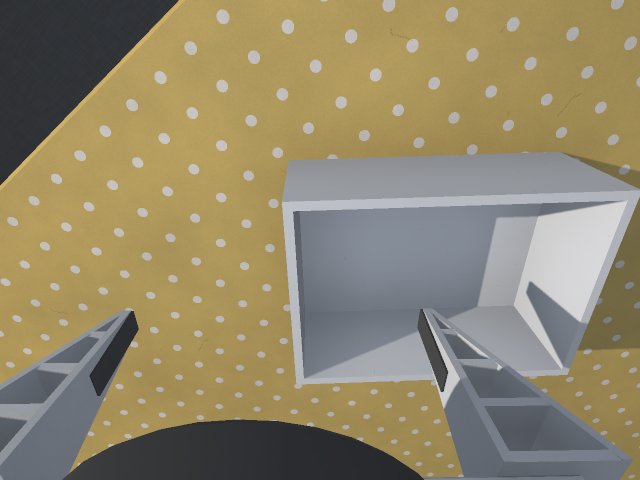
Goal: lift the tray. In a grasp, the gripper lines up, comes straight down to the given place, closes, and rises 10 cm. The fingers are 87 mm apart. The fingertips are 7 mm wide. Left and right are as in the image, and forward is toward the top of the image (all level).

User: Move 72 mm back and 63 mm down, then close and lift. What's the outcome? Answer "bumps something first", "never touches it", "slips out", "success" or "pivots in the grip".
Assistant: bumps something first

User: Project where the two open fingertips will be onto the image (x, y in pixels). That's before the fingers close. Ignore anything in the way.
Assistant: [214, 345] and [374, 343]

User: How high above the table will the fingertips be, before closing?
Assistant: 32 mm
